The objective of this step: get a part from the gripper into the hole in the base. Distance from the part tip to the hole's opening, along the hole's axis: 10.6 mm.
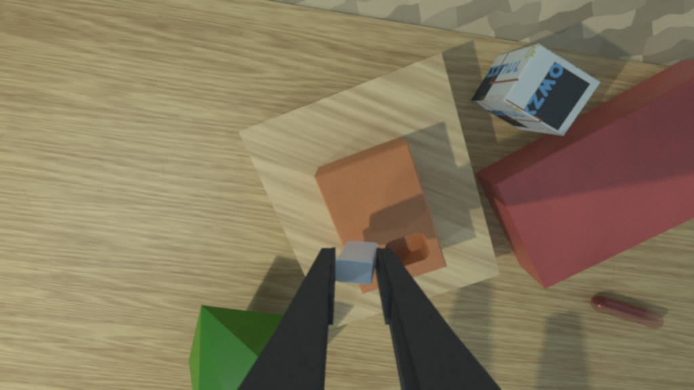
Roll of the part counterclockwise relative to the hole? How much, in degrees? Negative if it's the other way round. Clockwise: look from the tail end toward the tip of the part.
-21
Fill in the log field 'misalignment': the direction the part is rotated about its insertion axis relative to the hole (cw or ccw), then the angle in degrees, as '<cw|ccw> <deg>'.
cw 21
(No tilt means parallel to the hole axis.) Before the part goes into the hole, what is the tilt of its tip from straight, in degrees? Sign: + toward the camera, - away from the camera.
-12°
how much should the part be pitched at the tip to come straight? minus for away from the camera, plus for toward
+12°
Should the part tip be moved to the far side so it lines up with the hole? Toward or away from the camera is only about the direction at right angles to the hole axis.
yes
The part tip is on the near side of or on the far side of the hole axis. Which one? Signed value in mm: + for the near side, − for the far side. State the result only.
12.0
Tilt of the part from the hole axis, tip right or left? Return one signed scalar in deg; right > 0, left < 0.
7
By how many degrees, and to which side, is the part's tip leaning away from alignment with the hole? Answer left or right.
7 degrees, right
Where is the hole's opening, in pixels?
(407, 250)
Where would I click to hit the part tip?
(361, 250)
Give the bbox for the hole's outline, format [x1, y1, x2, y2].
[382, 230, 432, 270]
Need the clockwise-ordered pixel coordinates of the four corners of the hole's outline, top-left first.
(382, 244), (423, 230), (432, 257), (391, 270)
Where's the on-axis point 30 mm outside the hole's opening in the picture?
(420, 281)
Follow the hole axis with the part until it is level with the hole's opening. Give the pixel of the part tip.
(360, 241)
